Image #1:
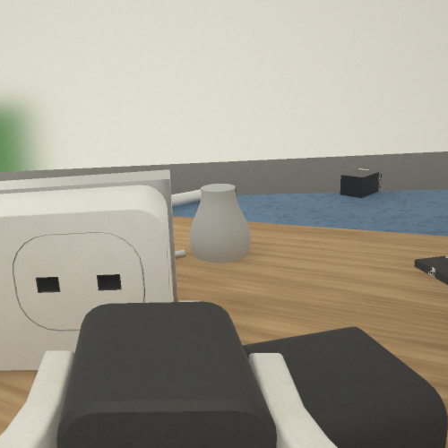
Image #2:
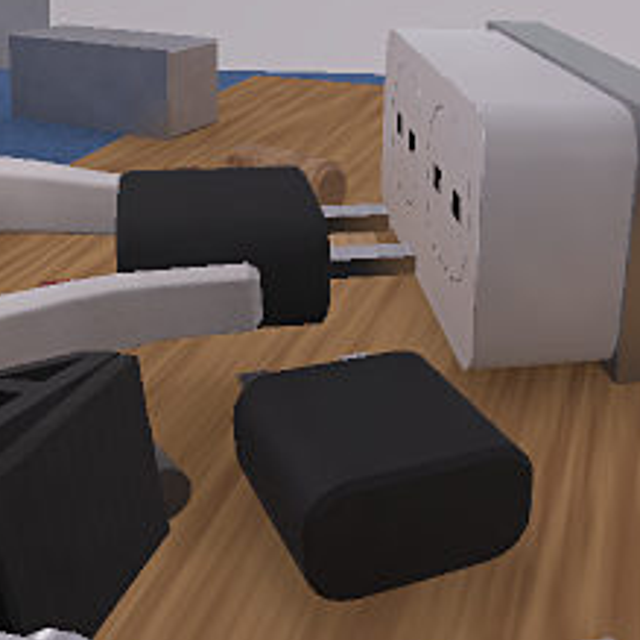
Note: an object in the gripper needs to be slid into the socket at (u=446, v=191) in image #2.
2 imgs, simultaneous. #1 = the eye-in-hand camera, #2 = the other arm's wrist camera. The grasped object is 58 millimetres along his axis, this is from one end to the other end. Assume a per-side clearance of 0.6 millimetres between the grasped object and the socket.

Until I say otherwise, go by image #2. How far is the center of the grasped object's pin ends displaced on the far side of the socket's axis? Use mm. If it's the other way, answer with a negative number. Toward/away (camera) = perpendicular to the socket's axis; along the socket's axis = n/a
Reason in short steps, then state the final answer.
Image #2: tip at x=399, y=236, socket at x=446, y=191
Image #1: tip at x=153, y=306, socket at x=78, y=283
Let g be the gap along the axis, d the offset away from image #2's camera, and s the offset downward in image #2
s ≈ 9.8 mm
In image #2 it looks 9.9 mm out along the axis: 0.98 g + 0.21 d = 9.9
In image #1 it looks 24.3 mm across the axis (right is positive): -0.67 d + 0.74 s = 24.3
Solving: g = 15.6 mm, d = -25.4 mm
So: -25.4
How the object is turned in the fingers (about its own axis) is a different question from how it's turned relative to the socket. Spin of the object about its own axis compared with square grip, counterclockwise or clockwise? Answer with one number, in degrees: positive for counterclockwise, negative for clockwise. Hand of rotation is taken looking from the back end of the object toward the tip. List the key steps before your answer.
Across its tip, its midline runs from x=399, y=245 to x=400, y=227
Square in the fingers, that would run from x=399, y=245 to x=400, y=227
So it's rolled about 0°
So: 0
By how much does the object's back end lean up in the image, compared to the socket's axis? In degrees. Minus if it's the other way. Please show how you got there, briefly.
Tip at x=399, y=236
50 mm back along its center line: x=160, y=248
If it were straight, that would be at x=160, y=243
The difference has a component of 4.5 px down in the image
At about 5.05 px/mm, that's 4.5 / 5.05 = 0.9 mm
Its back end leans asin(0.9 / 50) = 1° that way, so its tip points up in the image
So: -1
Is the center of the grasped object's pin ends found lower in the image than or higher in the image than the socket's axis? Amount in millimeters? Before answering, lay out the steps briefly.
Tip at x=399, y=236, socket at x=446, y=191
Gap along the axis ≈ 15.7 mm
Pushed straight in, it lands at x=472, y=234
Its miss has a component of 43.7 px down in the image
Scale that way ≈ 4.46 px/mm
Offset = 43.7 / 4.46 = 9.8 mm
So: 9.8 mm lower
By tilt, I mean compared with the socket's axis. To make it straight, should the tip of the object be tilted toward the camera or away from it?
The tip should be tilted 5° toward the camera.
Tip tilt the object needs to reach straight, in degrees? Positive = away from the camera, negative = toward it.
-5°
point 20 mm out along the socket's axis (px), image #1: x=65, y=312
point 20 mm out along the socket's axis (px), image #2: x=363, y=193
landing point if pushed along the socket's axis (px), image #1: x=155, y=284
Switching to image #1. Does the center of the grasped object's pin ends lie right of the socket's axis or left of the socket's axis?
right
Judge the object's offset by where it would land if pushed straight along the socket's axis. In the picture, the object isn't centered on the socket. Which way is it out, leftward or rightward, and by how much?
Rightward, 26.0 mm
